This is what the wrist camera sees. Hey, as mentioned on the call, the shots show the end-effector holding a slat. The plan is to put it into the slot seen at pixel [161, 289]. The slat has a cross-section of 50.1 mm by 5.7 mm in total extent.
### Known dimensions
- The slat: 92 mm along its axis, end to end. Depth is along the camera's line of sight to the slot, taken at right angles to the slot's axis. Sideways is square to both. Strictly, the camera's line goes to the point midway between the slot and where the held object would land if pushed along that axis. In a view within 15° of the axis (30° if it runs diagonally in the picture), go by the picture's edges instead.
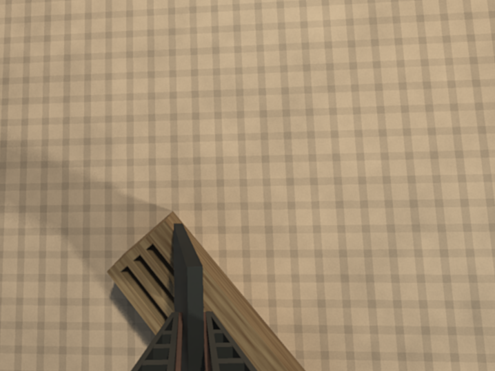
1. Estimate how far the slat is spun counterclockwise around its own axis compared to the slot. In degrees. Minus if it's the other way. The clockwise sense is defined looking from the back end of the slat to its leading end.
-40
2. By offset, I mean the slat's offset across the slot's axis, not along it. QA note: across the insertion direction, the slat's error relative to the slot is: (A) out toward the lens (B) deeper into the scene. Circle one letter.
A
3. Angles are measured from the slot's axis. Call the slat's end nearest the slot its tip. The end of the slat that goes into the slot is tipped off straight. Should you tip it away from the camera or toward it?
toward
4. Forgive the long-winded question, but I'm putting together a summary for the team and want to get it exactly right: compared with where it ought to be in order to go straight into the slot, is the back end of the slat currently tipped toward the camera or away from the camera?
Toward
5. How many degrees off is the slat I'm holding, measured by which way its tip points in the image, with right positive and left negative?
-9°
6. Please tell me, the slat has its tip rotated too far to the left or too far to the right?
Too far to the left.
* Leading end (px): (178, 264)
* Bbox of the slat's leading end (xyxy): [173, 223, 183, 307]
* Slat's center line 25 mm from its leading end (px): (181, 277)
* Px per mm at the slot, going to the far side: 1.6
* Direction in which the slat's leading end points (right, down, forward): [-0.10, 0.13, 0.99]
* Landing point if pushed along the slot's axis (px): (179, 261)
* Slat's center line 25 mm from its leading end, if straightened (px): (173, 279)
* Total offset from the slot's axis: 20.7 mm
